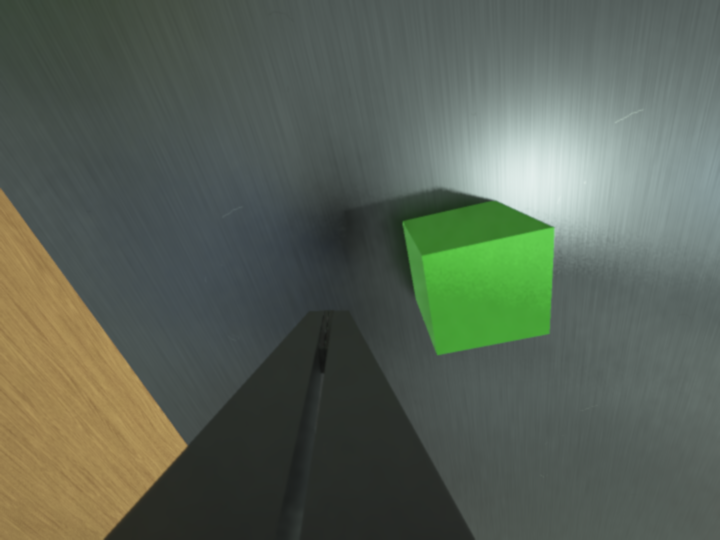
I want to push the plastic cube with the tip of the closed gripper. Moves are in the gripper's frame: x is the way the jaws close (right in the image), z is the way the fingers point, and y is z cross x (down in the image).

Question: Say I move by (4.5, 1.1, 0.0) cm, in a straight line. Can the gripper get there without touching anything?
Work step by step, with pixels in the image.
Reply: Path of the gripper's tip: (330, 321) to (447, 342)
Height above the table: 3.5 cm to 3.5 cm
After 3.0 cm, a finger hits the plastic cube at (433, 331).
Answer: No.
